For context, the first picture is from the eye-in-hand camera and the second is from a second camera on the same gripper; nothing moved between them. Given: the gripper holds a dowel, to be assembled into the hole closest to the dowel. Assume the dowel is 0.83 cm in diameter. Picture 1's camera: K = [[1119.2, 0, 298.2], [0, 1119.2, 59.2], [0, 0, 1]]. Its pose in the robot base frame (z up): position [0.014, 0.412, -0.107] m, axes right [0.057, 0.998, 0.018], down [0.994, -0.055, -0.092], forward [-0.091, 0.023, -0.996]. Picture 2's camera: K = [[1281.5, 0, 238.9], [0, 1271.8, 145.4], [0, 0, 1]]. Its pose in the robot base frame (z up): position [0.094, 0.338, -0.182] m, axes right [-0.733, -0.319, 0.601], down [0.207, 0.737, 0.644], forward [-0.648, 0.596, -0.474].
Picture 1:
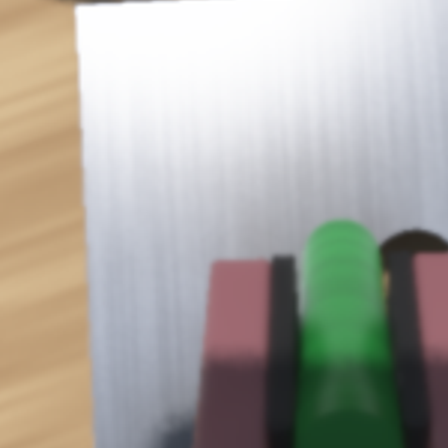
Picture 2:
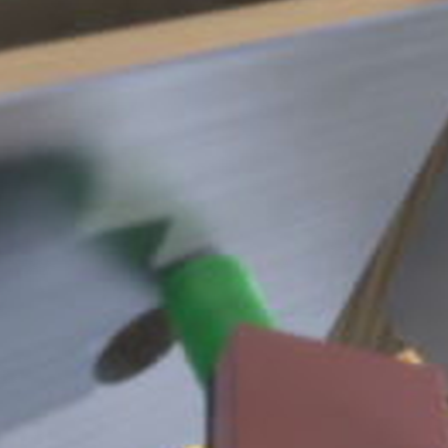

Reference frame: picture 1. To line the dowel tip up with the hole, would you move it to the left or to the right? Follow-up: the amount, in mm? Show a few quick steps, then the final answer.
Tip at [341, 255], hole at [416, 279]
Gap along the axis ≈ 1.5 mm
Pushed straight in, it lands at [340, 253]
Its miss has a component of 75.5 px to the left
Scale that way ≈ 9.08 px/mm
Offset = 75.5 / 9.08 = 8.3 mm
Answer: right, 8.3 mm
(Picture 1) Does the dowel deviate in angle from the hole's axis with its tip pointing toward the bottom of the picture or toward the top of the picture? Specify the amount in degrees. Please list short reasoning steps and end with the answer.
Tip at [341, 255]
30 mm back along its center line: [346, 399]
If it were straight, that would be at [362, 284]
The difference has a component of 117.7 px toward the bottom of the picture
At about 12.38 px/mm, that's 117.7 / 12.38 = 9.5 mm
Its back end leans asin(9.5 / 30) = 18° that way, so its tip points toward the top of the picture
Answer: up, 18°
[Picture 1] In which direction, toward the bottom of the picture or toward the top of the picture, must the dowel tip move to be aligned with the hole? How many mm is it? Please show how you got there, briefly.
Tip at [341, 255], hole at [416, 279]
Gap along the axis ≈ 1.5 mm
Pushed straight in, it lands at [340, 253]
Its miss has a component of 25.5 px toward the top of the picture
Scale that way ≈ 9.21 px/mm
Offset = 25.5 / 9.21 = 2.8 mm
Answer: down, 2.8 mm
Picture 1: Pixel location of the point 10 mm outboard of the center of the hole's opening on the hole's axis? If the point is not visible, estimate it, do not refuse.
[428, 289]
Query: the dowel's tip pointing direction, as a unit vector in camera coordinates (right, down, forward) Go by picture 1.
[0.02, -0.23, 0.97]
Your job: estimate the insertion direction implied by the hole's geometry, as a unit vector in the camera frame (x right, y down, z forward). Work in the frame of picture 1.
[-0.02, 0.09, 1.00]
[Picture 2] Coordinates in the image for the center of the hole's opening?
[142, 344]
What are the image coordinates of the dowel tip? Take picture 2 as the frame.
[204, 287]
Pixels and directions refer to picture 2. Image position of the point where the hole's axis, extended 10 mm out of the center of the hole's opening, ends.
[205, 424]
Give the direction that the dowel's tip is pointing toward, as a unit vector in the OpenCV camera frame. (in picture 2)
[-0.36, -0.63, 0.69]
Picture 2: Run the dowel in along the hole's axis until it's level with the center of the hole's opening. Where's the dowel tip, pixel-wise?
[194, 276]
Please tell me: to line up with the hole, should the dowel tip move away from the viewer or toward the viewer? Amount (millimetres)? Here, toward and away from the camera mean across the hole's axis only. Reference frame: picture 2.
away, 4.3 mm
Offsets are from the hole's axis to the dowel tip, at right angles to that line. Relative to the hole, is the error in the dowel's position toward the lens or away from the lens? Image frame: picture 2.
Toward the lens
